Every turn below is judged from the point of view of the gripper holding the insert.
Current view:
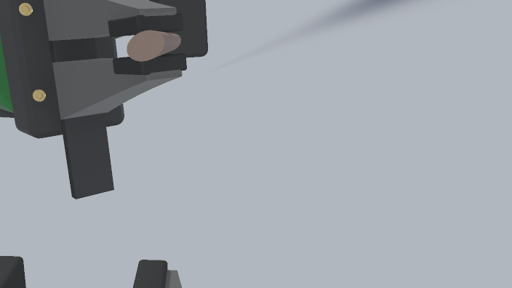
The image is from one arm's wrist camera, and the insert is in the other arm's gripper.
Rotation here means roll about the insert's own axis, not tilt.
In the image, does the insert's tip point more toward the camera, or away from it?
toward
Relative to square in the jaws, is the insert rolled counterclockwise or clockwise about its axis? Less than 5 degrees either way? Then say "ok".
clockwise
